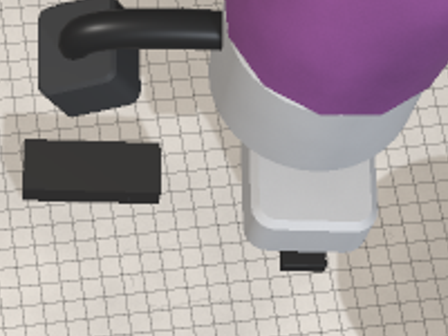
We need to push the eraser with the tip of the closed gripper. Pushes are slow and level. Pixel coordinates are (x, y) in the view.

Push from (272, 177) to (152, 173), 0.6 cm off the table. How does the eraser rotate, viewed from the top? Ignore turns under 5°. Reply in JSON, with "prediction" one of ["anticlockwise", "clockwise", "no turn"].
{"prediction": "no turn"}
